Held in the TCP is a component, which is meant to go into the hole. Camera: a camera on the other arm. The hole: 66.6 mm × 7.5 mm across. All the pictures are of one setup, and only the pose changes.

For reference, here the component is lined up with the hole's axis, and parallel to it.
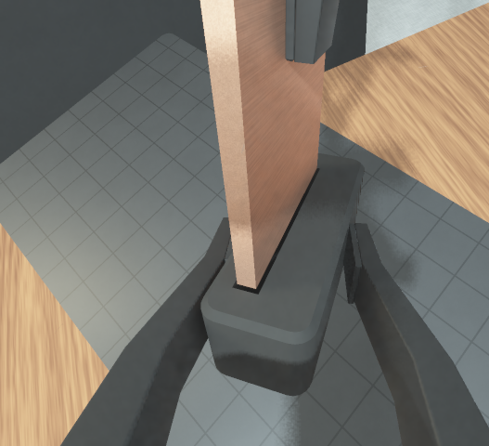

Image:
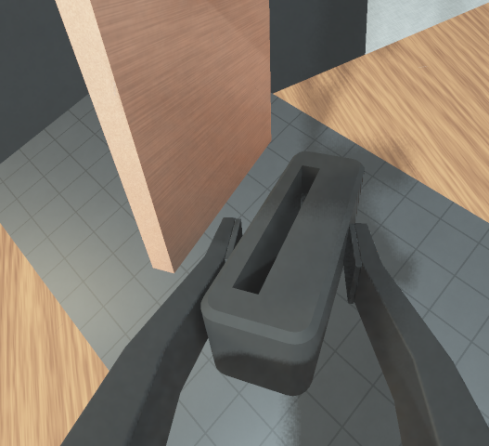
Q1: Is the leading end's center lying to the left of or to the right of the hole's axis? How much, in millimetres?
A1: left, 17.9 mm
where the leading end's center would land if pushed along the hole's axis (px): [230, 227]

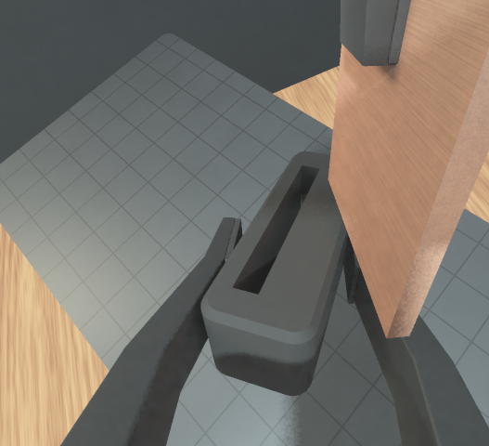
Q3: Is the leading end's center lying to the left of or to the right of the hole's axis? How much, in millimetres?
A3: right, 23.6 mm
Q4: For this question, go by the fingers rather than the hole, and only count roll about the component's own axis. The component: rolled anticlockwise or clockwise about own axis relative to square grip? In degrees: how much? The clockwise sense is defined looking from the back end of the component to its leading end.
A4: 0 degrees
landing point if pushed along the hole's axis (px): [356, 249]

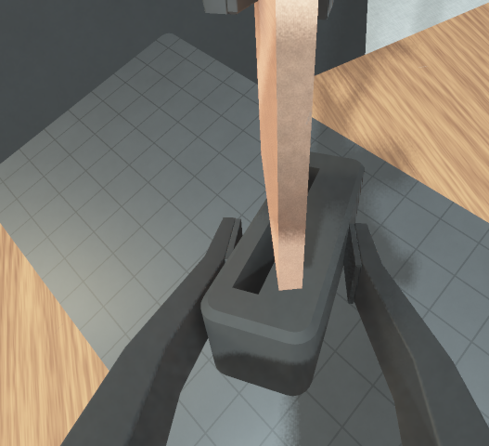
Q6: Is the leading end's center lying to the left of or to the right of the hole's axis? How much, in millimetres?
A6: left, 2.6 mm
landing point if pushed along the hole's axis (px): [277, 229]

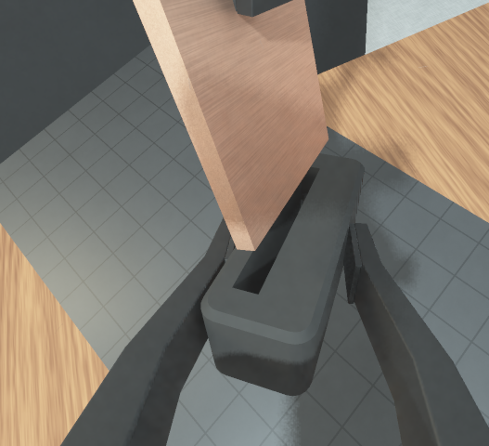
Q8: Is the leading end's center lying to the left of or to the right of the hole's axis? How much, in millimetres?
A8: right, 2.2 mm
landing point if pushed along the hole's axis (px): [291, 211]

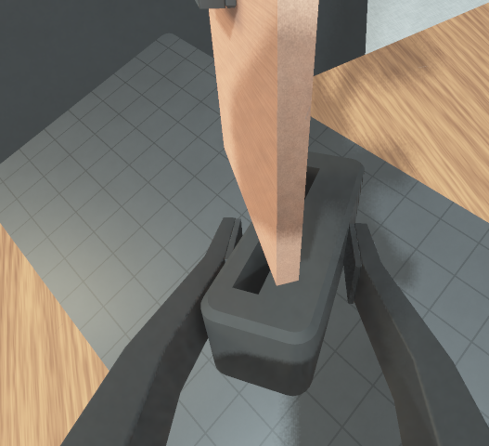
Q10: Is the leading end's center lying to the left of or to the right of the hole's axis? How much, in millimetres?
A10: left, 9.8 mm
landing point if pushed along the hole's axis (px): [255, 230]

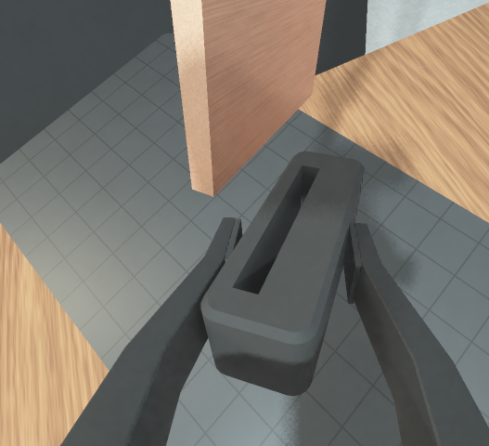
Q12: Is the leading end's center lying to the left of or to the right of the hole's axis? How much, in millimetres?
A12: left, 5.6 mm
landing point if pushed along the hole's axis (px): [268, 212]

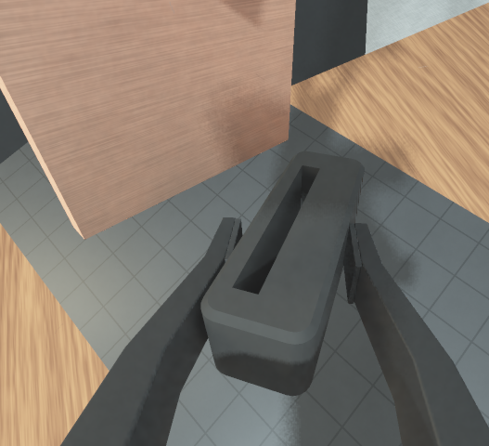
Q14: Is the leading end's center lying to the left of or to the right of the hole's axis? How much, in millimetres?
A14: left, 24.2 mm
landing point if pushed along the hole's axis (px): [210, 232]
